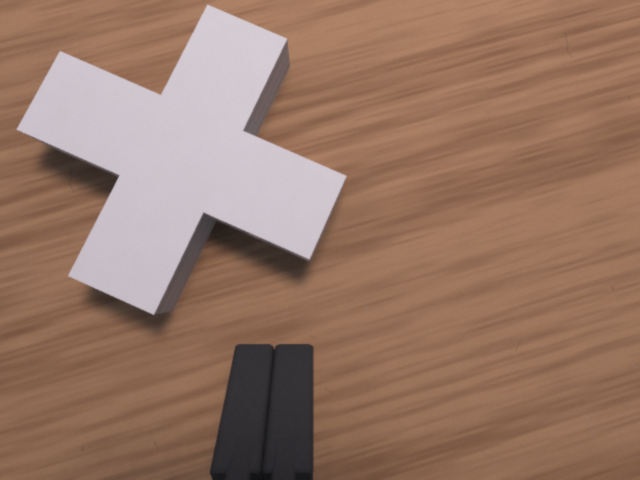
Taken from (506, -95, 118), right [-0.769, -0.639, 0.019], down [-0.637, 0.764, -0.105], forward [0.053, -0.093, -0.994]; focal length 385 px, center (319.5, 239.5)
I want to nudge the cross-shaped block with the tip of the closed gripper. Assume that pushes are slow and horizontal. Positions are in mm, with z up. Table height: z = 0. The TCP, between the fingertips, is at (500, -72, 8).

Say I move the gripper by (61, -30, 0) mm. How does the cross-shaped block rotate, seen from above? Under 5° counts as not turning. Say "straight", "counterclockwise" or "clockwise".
straight

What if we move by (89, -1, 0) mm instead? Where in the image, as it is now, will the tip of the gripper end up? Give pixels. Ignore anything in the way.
(43, 155)
